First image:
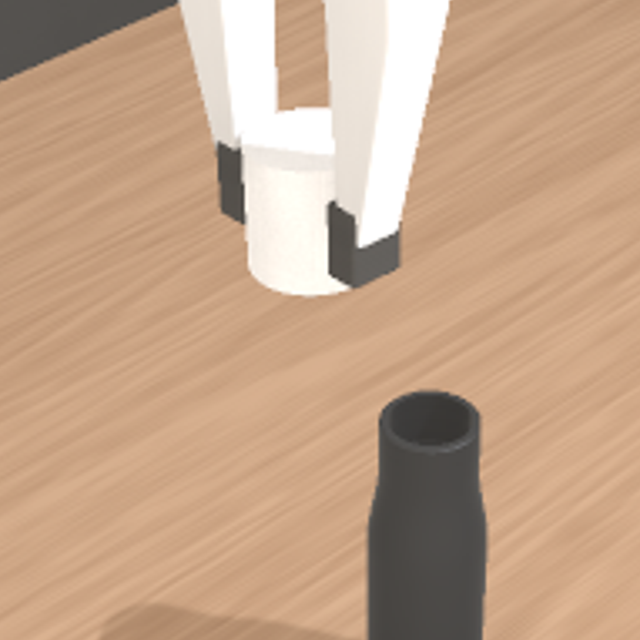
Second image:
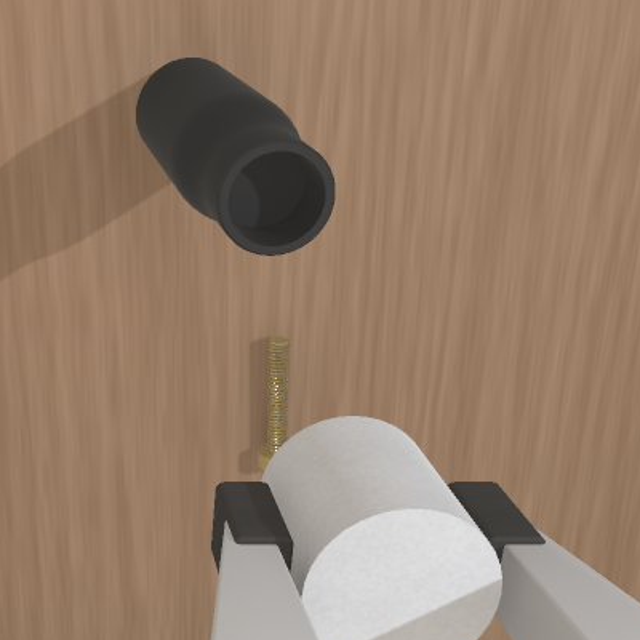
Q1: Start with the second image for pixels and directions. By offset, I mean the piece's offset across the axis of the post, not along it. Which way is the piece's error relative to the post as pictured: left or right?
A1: Left
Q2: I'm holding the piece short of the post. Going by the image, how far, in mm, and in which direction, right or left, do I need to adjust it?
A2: 1.6 mm, right
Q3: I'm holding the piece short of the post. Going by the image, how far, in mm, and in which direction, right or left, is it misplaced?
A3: 1.6 mm, left
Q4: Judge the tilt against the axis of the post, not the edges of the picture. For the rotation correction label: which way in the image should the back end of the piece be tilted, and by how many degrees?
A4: Right, 3°
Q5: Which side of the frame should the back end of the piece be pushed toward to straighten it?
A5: Right
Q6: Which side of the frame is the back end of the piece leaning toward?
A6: Left
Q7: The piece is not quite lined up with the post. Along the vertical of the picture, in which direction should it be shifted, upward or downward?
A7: Upward
